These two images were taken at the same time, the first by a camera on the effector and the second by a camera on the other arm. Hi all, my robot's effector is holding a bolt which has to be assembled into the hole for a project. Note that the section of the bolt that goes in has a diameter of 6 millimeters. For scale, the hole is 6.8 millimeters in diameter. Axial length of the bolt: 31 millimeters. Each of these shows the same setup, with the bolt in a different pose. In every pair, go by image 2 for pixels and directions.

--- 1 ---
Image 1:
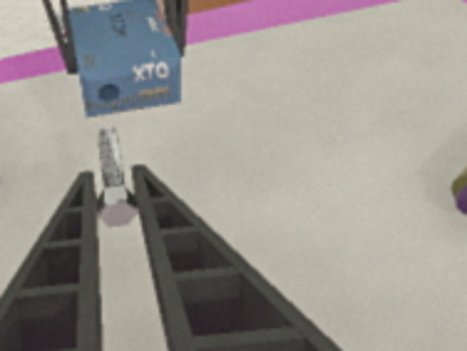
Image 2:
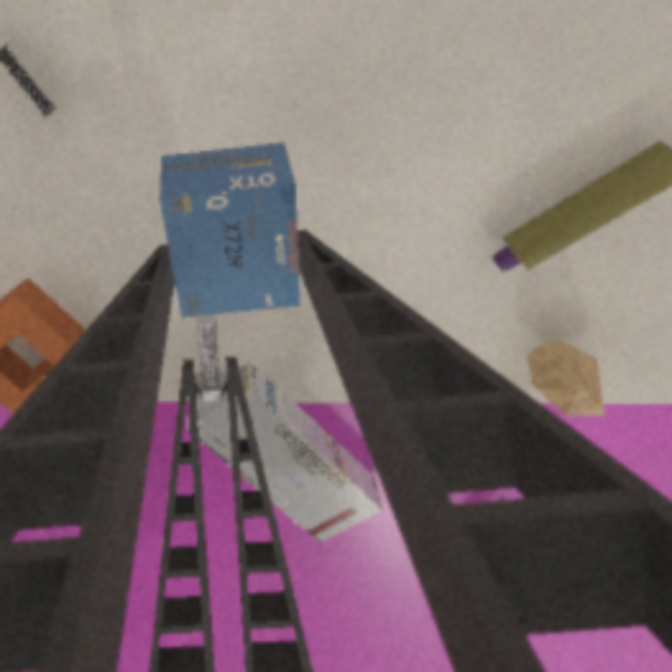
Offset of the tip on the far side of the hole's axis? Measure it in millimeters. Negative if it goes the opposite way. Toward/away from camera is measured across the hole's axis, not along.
5.1

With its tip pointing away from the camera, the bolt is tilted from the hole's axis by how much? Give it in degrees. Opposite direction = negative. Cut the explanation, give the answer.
1.9
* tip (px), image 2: [206, 318]

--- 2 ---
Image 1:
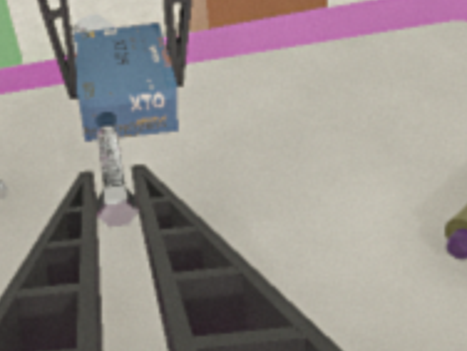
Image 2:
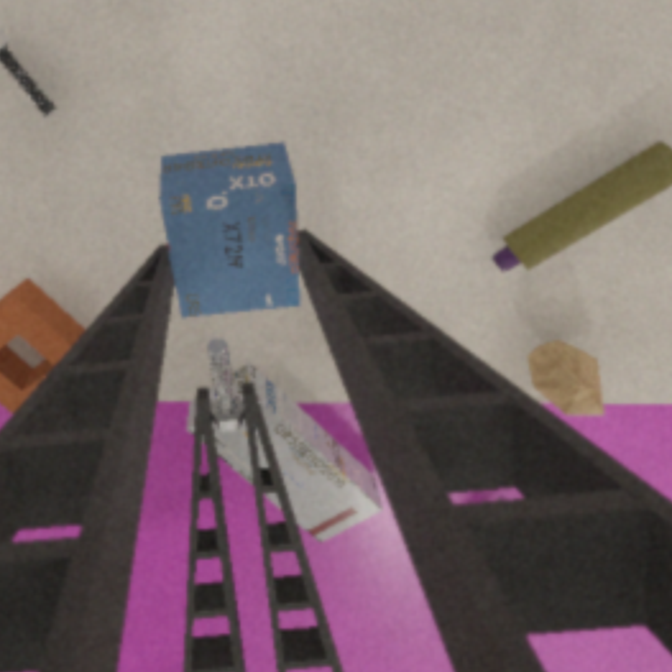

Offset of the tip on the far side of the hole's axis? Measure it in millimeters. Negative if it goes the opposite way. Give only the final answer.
-5.5

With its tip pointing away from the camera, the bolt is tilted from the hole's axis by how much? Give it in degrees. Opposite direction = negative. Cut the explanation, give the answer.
2.4
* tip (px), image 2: [217, 345]

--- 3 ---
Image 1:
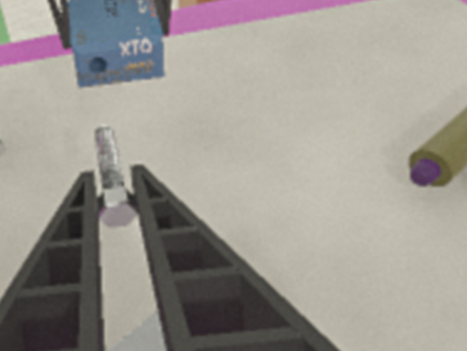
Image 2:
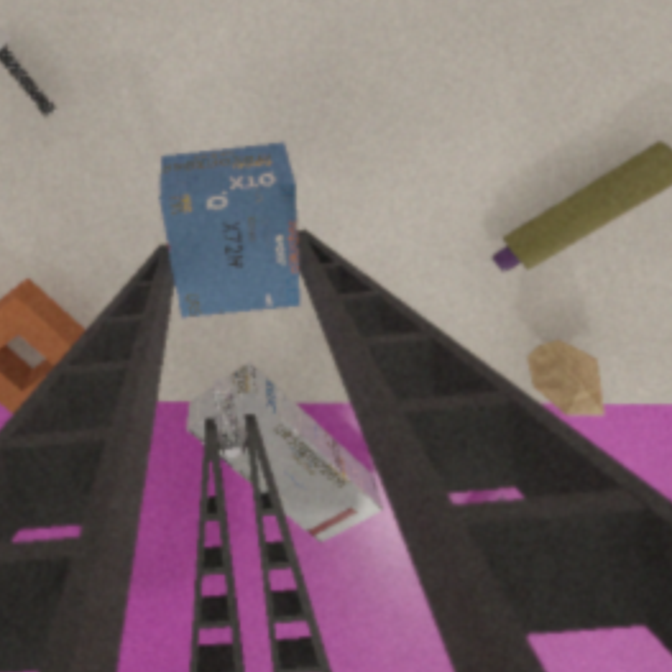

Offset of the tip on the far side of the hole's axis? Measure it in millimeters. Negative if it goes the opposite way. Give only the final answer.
-1.2
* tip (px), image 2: [221, 384]

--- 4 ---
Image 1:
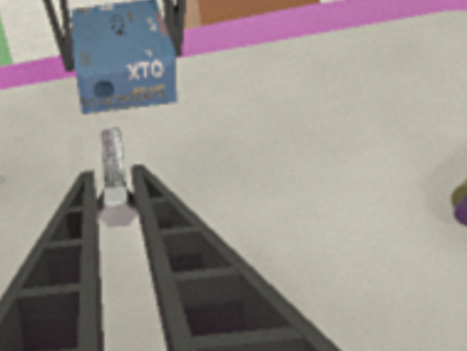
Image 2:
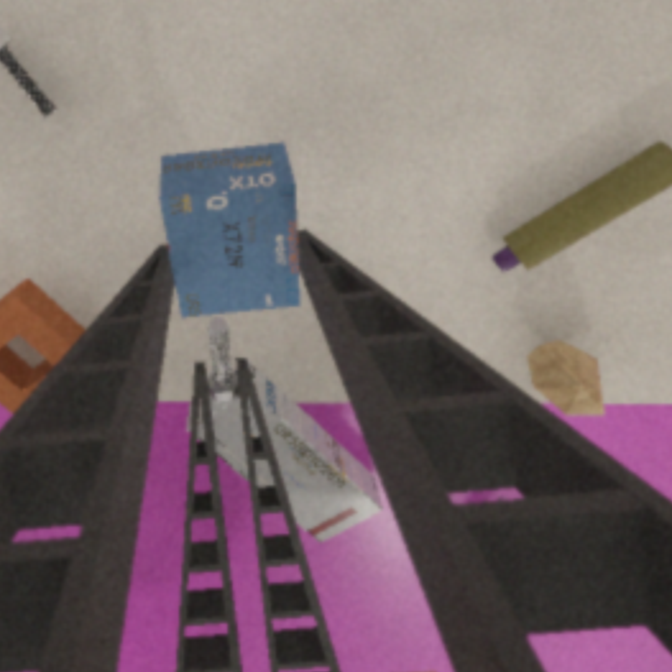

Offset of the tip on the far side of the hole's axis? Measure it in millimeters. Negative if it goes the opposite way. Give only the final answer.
4.5

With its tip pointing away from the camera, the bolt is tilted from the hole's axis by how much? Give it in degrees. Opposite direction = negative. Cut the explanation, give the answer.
-1.4
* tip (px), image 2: [218, 324]

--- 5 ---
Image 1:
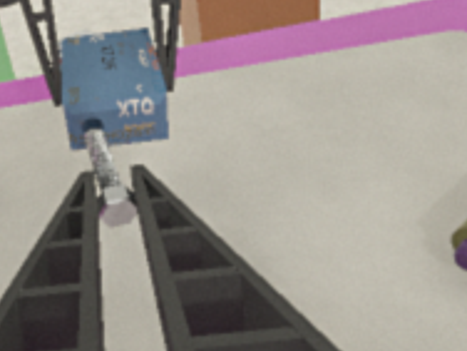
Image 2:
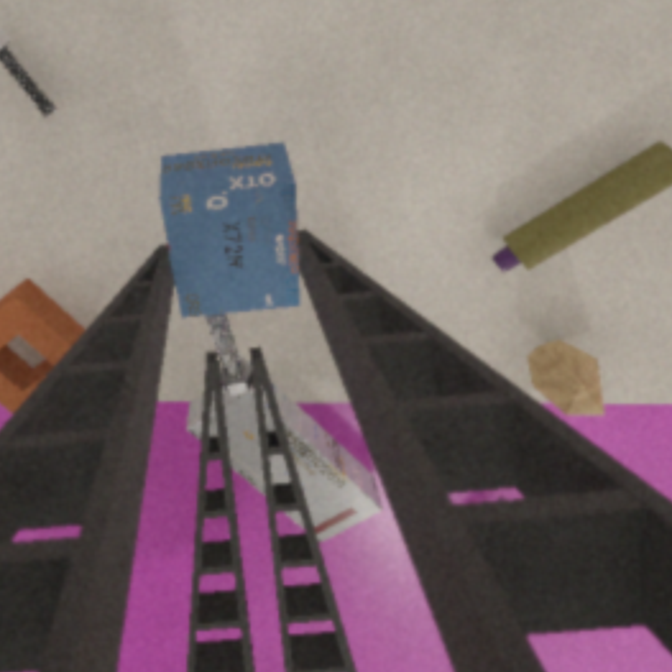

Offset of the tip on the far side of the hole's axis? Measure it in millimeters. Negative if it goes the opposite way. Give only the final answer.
-0.2

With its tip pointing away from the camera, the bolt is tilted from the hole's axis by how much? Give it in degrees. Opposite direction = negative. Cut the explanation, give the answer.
1.0
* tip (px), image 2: [213, 311]

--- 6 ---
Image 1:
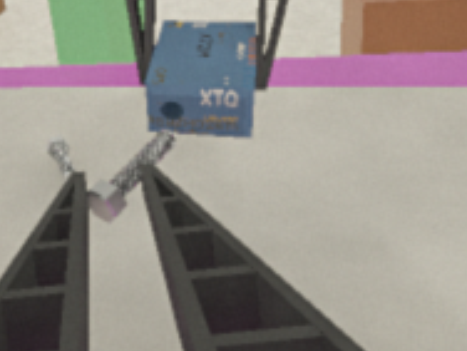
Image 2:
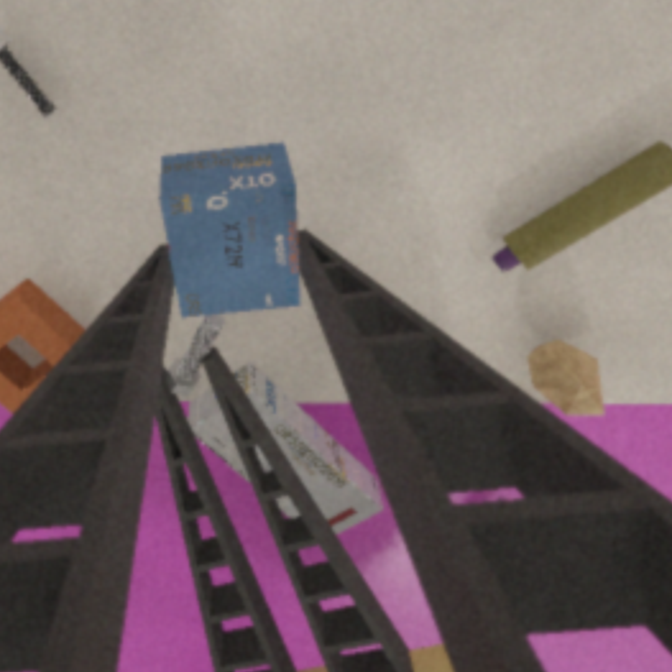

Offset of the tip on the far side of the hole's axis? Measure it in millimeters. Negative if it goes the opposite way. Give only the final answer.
1.9

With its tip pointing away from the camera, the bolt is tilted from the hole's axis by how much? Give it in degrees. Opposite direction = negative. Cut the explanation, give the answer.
-4.5
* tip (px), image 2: [215, 318]
